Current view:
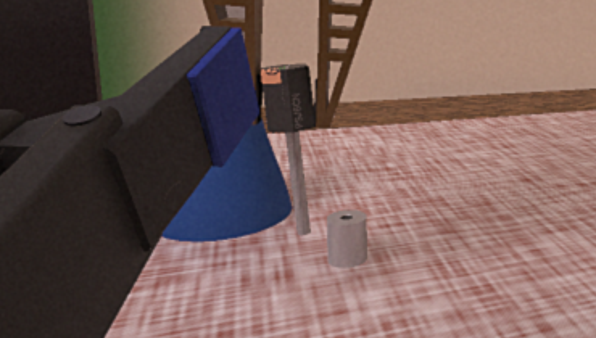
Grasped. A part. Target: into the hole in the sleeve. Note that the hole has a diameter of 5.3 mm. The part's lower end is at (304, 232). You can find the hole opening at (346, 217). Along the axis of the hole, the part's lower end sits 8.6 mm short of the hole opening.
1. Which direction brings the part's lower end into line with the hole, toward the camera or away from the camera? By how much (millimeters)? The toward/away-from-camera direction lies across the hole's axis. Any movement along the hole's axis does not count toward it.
33 mm away
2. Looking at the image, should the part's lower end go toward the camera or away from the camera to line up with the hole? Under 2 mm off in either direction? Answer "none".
Away
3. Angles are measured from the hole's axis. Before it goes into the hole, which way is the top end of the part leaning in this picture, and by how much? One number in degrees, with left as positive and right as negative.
4°
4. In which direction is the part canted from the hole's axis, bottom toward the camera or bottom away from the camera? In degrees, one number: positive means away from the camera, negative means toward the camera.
-2
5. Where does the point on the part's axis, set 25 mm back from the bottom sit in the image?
(296, 171)
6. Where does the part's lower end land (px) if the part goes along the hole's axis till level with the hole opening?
(304, 253)
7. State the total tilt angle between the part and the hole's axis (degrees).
5
